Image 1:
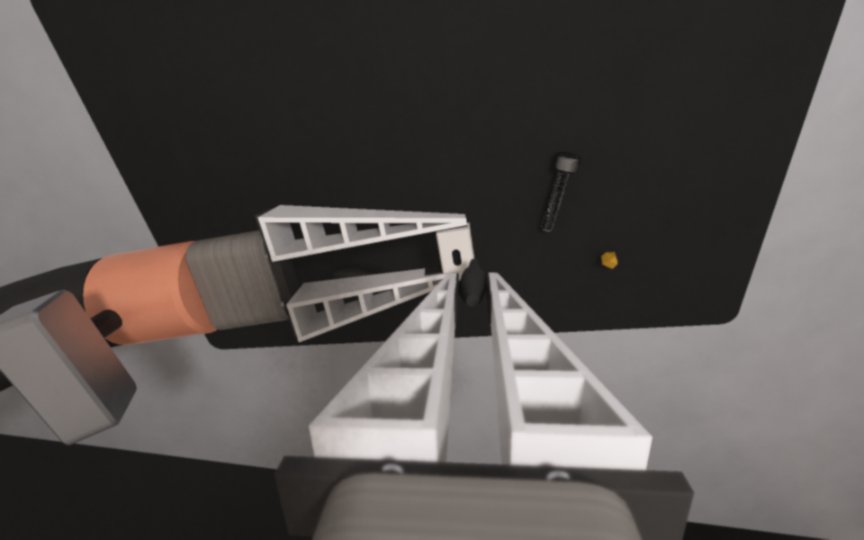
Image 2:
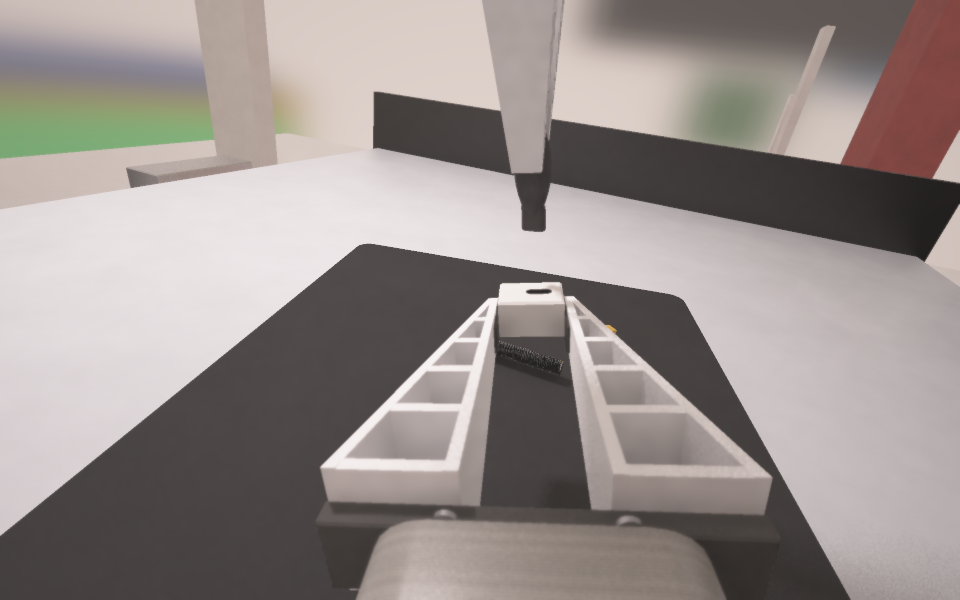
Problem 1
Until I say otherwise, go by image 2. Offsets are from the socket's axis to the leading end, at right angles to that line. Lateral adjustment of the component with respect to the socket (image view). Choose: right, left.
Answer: Right

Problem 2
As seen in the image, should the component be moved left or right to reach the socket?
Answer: Right

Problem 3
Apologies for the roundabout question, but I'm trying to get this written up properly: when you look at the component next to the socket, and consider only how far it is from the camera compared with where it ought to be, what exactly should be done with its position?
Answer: Move it closer to the camera

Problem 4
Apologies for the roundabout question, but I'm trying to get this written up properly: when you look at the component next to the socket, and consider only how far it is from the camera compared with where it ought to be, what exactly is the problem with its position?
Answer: It's too far from the camera

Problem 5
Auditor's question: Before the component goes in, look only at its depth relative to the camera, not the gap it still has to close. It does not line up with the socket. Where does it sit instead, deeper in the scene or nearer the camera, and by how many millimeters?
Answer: Deeper in the scene, 10.1 mm
